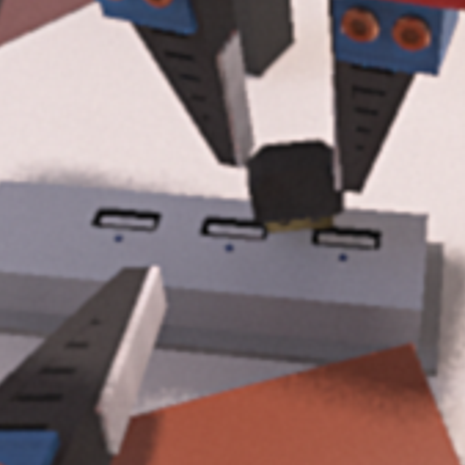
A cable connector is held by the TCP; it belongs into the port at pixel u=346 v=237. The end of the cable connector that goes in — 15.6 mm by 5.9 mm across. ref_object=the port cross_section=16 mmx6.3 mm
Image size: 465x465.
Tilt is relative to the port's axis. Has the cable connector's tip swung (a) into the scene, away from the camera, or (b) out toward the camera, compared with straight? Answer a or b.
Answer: a
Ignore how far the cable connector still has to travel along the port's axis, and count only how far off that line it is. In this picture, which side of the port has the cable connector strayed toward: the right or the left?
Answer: It has strayed toward the left.
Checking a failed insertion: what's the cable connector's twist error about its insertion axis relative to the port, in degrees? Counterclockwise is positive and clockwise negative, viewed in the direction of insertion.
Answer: 14°
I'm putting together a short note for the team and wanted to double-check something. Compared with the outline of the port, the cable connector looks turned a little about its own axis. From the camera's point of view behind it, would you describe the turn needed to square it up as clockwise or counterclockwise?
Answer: Clockwise
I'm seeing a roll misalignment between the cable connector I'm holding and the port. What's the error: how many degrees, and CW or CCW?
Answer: 14° CCW
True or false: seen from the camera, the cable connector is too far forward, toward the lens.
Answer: False
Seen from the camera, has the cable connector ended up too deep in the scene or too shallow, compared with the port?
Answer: Too deep
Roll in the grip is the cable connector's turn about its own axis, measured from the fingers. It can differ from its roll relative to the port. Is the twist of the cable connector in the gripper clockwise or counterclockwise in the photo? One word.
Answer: counterclockwise
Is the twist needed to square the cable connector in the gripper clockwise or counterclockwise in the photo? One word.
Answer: clockwise
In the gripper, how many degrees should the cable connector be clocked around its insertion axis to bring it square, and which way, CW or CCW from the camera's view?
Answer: 24° CW
